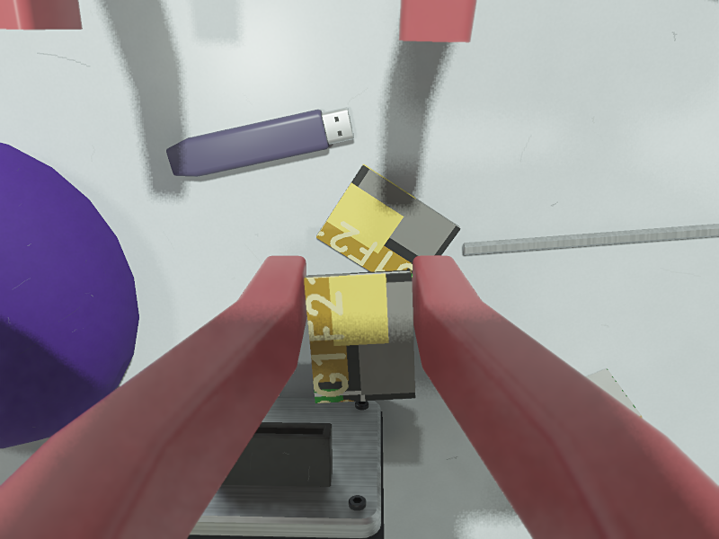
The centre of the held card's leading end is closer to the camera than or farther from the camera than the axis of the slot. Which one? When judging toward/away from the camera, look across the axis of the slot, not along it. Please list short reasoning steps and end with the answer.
Leading end at (365, 399), slot at (271, 428)
Gap along the axis ≈ 6.4 mm
Pushed straight in, it lands at (365, 421)
Its miss has a component of 3.0 px farther from the camera
Scale that way ≈ 2.34 px/mm
Offset = 3.0 / 2.34 = 1.3 mm
Final answer: Farther
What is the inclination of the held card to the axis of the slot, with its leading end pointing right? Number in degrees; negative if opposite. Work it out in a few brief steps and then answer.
Leading end at (365, 399)
30 mm back along its center line: (358, 282)
If it were straight, that would be at (365, 282)
The difference has a component of 7.4 px left
At about 4.44 px/mm, that's 7.4 / 4.44 = 1.7 mm
Its rear end leans asin(1.7 / 30) = 3° that way, so its leading end points right
Final answer: 3
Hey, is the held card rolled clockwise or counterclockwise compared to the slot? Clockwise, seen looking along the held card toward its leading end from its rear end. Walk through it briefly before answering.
Across its leading end, its midline runs from (315, 401) to (415, 396)
Matched to the slot, that would run from (315, 400) to (415, 397)
So it's rolled about 2° counterclockwise
Final answer: Counterclockwise
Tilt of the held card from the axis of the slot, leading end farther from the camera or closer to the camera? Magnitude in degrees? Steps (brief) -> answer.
If it were straight, the held card would be seen about 59° from end-on
It's seen about 59° from end-on
Its rear end leans 59 - 59 = 0°
Final answer: 0 deg
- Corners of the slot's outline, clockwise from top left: (222, 424), (323, 426), (322, 433), (219, 431)
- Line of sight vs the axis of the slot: 57 deg
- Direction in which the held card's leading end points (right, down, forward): [0.06, 0.94, 0.32]
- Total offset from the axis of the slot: 22.6 mm
